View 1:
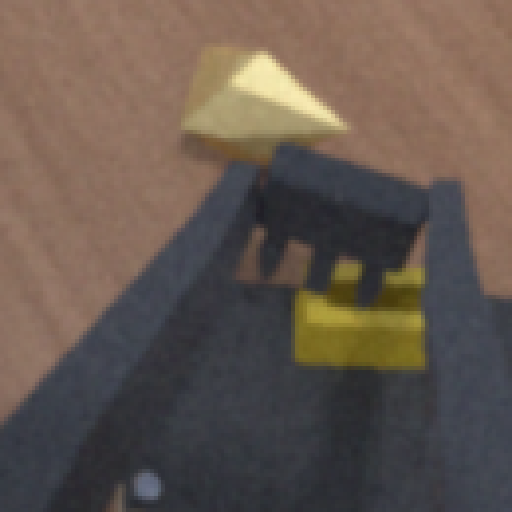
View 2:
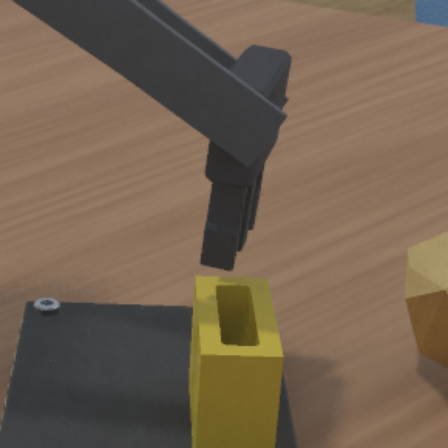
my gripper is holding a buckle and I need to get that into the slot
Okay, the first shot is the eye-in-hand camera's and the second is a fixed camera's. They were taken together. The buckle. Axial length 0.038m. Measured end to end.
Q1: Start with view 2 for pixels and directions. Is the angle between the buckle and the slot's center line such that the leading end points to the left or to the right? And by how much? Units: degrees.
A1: left, 4.8°

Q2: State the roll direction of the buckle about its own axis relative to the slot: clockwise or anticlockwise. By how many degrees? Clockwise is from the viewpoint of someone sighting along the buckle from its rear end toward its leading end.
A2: clockwise, 14.8°

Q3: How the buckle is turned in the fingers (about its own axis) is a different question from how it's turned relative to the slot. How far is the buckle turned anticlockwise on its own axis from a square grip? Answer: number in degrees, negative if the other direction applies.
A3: -6.7

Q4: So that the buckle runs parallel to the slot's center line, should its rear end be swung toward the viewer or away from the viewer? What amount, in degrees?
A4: away, 2.1°

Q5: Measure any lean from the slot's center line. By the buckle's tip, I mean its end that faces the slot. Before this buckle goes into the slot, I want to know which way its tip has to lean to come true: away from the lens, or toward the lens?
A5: Toward the lens

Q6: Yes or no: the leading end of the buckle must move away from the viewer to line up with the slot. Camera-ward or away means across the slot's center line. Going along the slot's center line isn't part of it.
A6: no

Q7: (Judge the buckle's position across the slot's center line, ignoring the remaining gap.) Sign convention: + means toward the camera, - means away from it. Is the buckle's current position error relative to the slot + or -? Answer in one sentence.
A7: The error is -.

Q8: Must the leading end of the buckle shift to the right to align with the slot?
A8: yes
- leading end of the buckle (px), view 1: (315, 282)
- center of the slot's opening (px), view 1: (385, 296)
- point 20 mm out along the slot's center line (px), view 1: (404, 256)
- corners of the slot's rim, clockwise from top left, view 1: (325, 278), (444, 285), (446, 313), (325, 307)
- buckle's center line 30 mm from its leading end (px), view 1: (343, 204)
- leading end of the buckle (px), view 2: (227, 244)
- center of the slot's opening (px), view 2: (236, 313)
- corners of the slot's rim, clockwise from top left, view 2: (214, 284), (249, 285), (260, 346), (221, 345)
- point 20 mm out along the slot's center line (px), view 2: (243, 219)
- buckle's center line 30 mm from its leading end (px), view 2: (250, 106)
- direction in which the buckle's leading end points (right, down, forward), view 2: [-0.11, 0.87, 0.49]
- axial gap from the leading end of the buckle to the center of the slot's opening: 7.7 mm
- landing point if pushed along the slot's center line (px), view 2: (225, 278)
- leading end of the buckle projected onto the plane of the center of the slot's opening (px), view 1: (311, 296)

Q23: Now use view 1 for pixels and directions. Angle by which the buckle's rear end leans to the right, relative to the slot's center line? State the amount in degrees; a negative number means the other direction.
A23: 0.8
